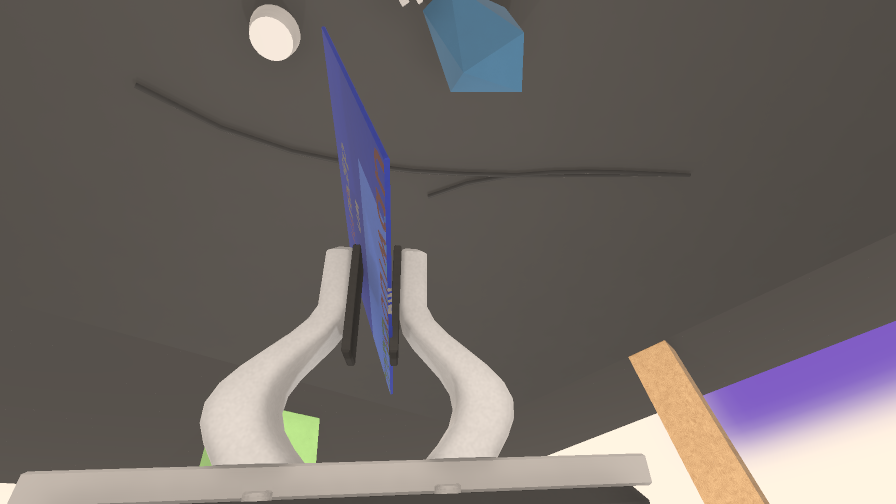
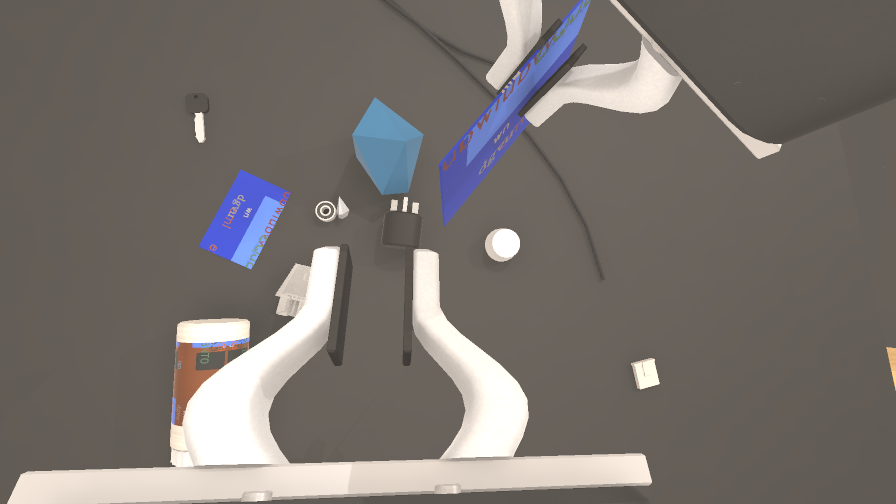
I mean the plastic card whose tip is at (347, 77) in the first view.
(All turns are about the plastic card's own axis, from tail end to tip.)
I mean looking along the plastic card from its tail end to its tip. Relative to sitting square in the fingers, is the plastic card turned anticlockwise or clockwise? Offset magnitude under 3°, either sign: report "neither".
clockwise

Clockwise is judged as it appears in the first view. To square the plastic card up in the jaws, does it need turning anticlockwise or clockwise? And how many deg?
19° clockwise

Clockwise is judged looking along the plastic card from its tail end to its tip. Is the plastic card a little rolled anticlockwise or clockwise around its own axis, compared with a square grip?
clockwise

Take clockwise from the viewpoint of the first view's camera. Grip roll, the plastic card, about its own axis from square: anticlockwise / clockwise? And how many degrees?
19° anticlockwise
